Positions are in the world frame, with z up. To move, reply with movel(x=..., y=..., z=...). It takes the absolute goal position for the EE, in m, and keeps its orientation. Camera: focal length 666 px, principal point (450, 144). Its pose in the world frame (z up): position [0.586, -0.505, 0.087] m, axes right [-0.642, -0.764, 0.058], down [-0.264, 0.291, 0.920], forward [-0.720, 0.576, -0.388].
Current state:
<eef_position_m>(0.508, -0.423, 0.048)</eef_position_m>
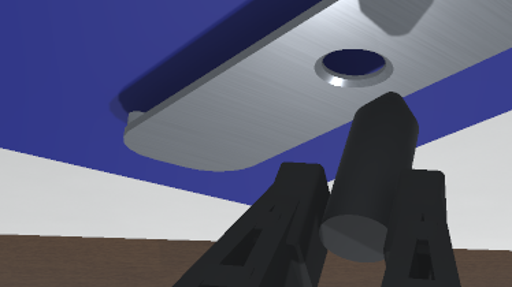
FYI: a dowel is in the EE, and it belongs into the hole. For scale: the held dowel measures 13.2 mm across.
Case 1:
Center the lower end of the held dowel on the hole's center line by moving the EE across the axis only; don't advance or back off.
movel(x=0.510, y=-0.413, z=0.048)
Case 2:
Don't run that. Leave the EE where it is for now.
movel(x=0.508, y=-0.423, z=0.048)
